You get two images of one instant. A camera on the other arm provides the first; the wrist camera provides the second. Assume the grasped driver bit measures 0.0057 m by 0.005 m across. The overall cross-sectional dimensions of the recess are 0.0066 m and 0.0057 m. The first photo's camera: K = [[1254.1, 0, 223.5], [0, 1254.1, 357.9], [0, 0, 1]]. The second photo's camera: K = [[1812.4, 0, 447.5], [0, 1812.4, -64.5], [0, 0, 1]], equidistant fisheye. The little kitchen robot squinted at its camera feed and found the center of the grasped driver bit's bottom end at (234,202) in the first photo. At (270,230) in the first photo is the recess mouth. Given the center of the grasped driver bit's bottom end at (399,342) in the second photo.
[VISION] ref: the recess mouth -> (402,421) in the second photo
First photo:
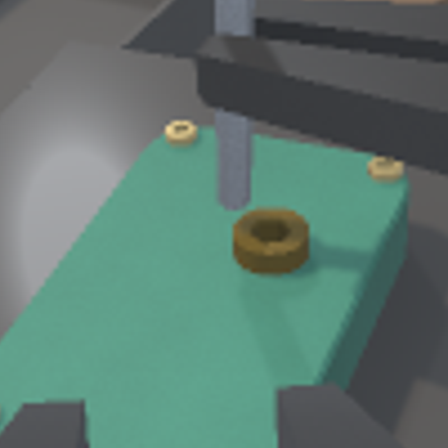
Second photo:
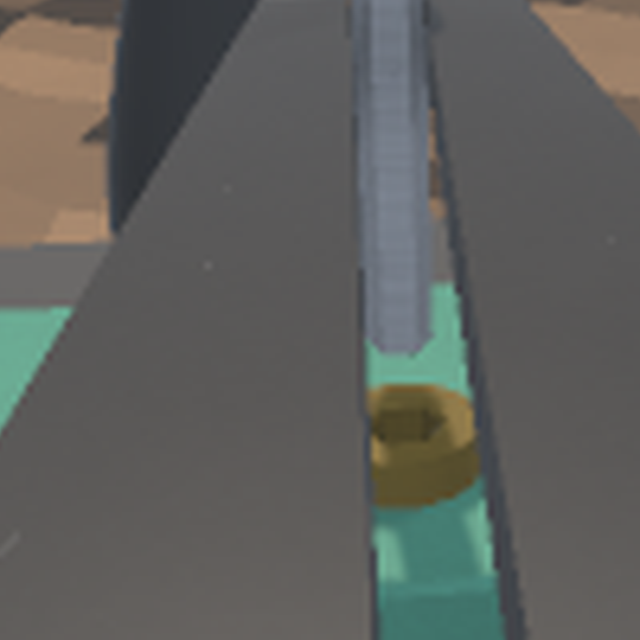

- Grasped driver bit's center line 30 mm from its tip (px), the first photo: (234,34)
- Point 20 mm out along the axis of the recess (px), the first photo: (267,125)
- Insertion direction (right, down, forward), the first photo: [0.05, 0.73, 0.68]
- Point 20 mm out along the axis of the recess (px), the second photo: (387,203)
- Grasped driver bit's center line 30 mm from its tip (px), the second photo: (388,11)
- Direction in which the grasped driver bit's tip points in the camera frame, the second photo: [0.02, 0.95, 0.32]
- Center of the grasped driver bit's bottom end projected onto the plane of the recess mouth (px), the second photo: (402,383)
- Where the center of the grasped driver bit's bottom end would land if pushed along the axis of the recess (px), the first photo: (235,222)
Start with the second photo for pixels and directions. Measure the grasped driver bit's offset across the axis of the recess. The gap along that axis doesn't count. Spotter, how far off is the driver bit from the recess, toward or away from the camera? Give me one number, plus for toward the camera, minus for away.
-6 mm
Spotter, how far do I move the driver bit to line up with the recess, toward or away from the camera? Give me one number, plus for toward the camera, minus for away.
+6 mm
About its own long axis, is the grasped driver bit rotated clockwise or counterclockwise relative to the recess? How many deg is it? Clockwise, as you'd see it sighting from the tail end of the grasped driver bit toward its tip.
Unclear from this view: somewhere between 29.0 deg clockwise and 3.0 deg counterclockwise. I'd look again from closer, or from another side.
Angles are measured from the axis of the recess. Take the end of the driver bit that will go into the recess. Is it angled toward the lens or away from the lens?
Away from the lens
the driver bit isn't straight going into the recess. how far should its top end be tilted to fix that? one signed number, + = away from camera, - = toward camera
+2.3°
